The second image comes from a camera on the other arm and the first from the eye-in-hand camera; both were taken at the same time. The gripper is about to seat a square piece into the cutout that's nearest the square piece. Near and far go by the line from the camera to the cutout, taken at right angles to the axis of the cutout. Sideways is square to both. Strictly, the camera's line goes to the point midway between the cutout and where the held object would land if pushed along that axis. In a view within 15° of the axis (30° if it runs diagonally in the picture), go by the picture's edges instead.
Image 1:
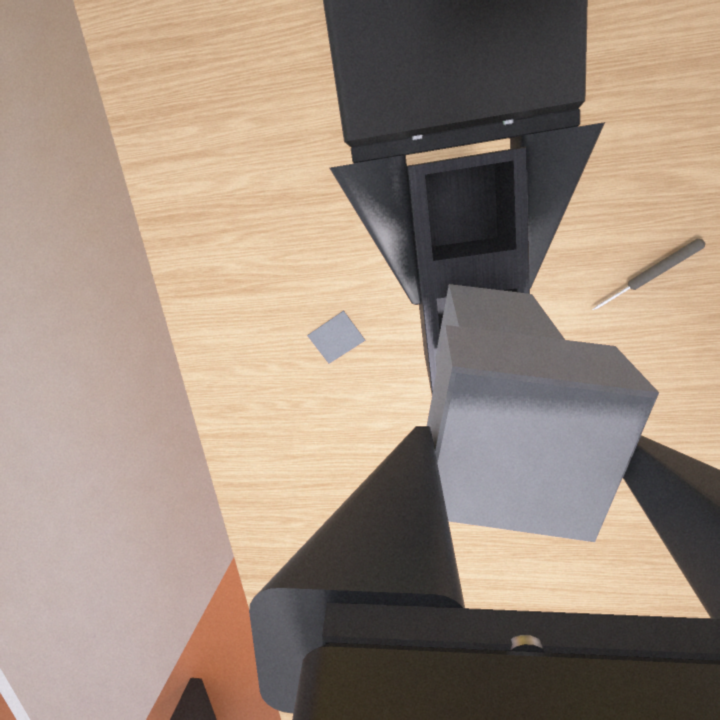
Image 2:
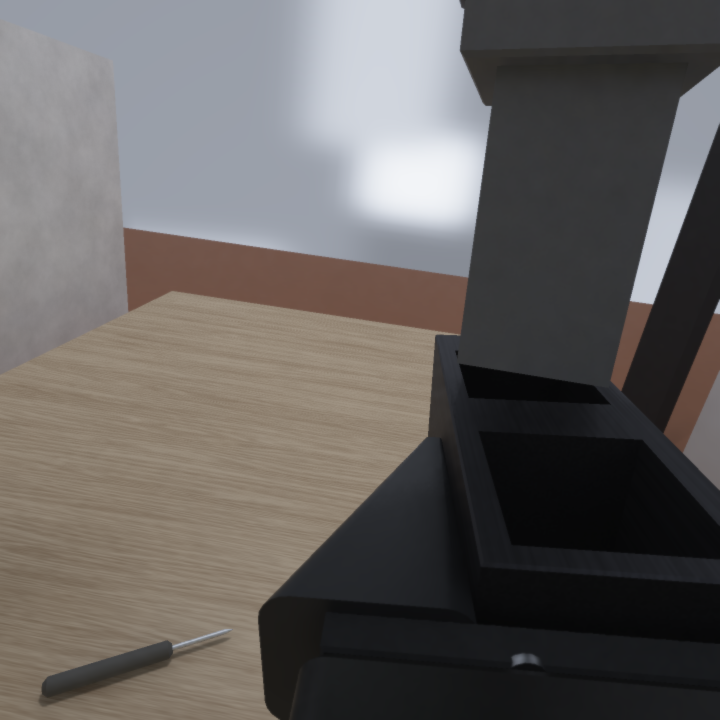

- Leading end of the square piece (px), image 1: (481, 327)
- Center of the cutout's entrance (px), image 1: (479, 331)
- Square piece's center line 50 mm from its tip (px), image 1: (502, 386)
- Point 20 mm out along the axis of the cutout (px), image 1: (488, 347)
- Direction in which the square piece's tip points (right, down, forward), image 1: [0.10, -0.43, 0.90]
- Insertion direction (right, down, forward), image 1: [0.06, -0.37, 0.93]
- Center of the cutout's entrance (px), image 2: (523, 374)
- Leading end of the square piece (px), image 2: (529, 355)
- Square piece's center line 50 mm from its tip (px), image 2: (569, 142)
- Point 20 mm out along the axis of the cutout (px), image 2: (533, 301)
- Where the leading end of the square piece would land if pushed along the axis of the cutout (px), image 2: (525, 379)
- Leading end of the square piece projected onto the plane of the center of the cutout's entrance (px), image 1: (478, 322)
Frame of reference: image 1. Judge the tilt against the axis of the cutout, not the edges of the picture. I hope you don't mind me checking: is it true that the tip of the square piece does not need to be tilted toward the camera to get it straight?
Yes
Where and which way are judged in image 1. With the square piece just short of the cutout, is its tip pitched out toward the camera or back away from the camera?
Out toward the camera
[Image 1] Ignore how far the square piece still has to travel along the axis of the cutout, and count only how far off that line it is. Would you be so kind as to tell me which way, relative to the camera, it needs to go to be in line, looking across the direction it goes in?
Away from the camera
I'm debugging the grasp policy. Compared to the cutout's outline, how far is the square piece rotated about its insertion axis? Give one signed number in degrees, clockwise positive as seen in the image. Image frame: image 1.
14°
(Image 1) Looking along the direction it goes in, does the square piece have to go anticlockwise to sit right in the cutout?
Yes
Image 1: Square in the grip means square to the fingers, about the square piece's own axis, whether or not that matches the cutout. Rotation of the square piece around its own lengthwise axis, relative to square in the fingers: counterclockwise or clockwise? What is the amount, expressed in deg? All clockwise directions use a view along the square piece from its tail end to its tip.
Clockwise, 6 degrees
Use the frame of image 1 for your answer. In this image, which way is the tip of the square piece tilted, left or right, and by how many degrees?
Right, 4 degrees
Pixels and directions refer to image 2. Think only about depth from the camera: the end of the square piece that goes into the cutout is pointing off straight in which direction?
Toward the camera
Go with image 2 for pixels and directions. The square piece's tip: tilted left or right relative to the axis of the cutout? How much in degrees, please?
Left, 2 degrees
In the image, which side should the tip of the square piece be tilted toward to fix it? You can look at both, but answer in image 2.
Right
